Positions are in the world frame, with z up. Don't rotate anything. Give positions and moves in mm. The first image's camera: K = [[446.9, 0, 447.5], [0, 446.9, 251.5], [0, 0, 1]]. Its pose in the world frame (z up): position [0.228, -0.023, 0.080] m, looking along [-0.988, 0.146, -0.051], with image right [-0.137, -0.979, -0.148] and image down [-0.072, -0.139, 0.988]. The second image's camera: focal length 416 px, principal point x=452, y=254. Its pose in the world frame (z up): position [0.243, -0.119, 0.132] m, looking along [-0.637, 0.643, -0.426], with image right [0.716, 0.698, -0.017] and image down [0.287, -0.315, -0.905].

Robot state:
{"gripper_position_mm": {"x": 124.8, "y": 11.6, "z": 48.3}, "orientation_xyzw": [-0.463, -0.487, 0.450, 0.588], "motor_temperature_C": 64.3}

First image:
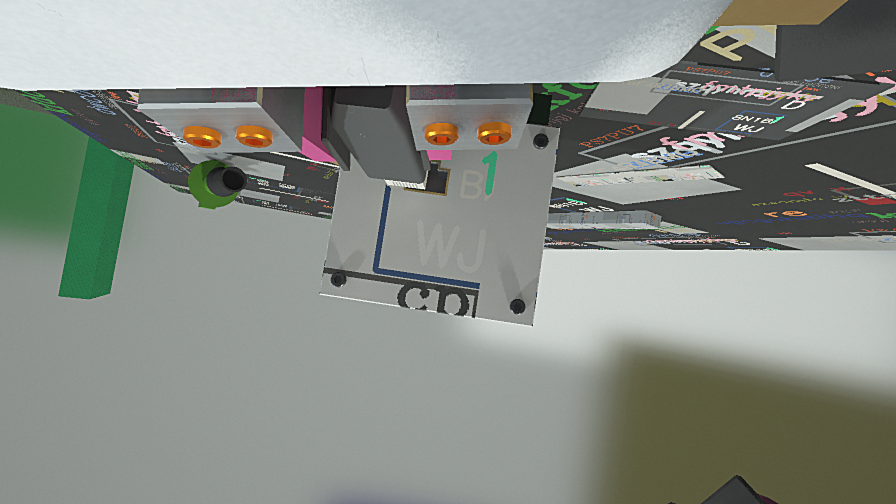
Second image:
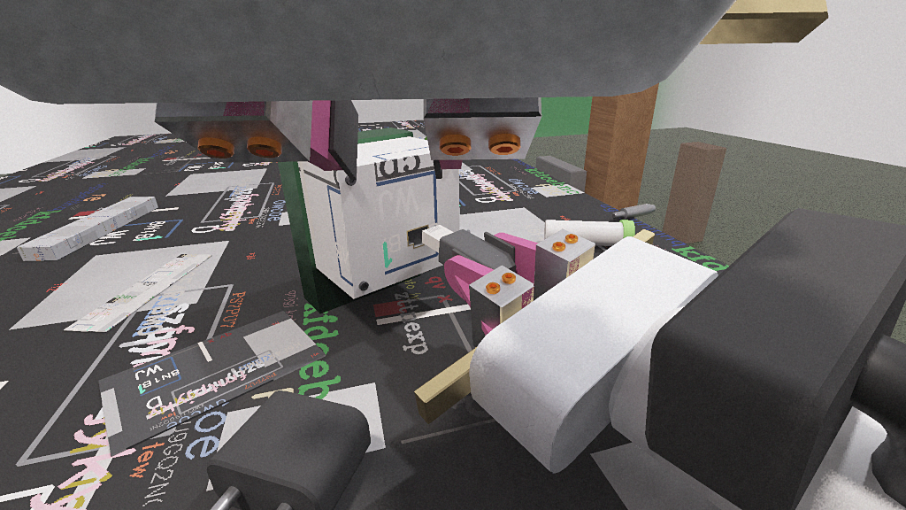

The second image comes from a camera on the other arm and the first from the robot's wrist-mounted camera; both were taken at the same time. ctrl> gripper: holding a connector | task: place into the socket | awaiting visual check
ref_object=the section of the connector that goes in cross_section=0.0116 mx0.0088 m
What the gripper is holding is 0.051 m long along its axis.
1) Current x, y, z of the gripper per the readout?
{"x": 124.8, "y": 11.6, "z": 48.3}
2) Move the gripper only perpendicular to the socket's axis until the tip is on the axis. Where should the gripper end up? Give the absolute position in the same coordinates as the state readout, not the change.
{"x": 124.2, "y": 6.2, "z": 47.7}
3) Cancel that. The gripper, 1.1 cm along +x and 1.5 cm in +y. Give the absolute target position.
{"x": 135.8, "y": 26.6, "z": 48.3}
